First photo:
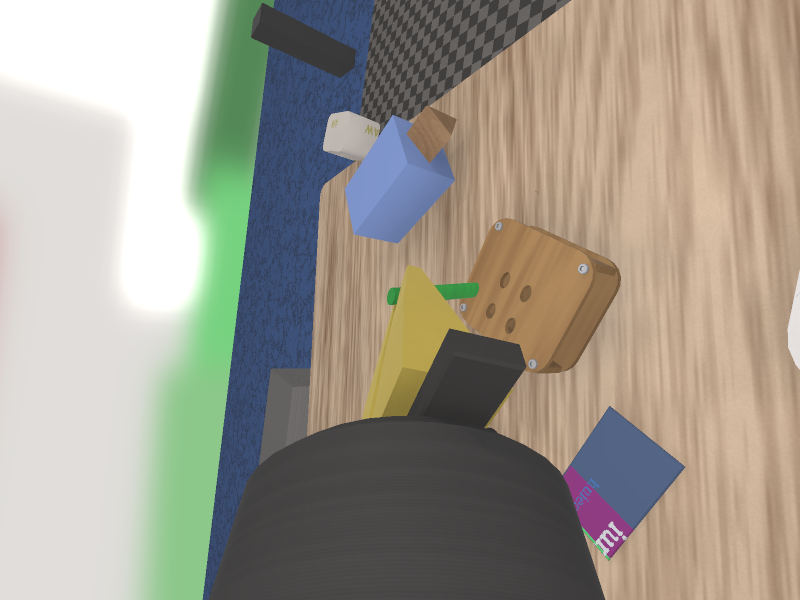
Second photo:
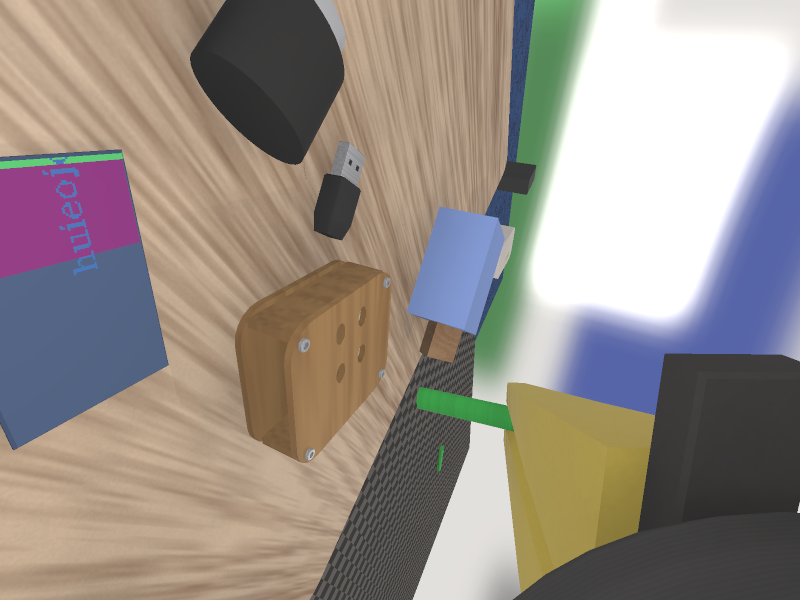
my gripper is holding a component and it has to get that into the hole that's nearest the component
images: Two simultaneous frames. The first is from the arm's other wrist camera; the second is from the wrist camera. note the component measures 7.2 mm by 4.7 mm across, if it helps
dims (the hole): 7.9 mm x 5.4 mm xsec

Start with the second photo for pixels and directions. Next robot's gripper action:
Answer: Tilt the component's rear end 7.3 deg down in the image and 7.4 deg away from the camera, pivoting on its tip. Roll it 17.0 deg counterclockwise, as seen from its rear end. Shift the component 2 mm down in the image and 1 mm away from the camera. Then push it straight in.
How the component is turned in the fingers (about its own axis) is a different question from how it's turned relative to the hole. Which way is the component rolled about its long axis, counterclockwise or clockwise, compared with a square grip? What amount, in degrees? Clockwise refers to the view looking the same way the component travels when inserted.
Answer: 4.2 deg clockwise
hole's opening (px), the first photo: (525, 293)
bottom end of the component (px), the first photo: (474, 290)
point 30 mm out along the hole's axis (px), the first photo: (477, 286)
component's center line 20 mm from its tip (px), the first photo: (433, 293)
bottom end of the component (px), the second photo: (419, 397)
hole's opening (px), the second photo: (341, 373)
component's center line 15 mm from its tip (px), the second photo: (463, 407)
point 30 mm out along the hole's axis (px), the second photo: (418, 403)
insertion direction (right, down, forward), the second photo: [-0.90, -0.26, 0.35]
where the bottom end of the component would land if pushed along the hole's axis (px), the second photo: (342, 368)
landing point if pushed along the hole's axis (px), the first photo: (522, 297)
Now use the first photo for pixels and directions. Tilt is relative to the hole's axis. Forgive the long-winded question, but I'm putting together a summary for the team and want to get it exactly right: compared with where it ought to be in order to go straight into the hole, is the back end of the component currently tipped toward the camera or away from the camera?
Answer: Away
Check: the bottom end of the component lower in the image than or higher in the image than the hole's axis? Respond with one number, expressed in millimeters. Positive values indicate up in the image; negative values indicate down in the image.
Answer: -2
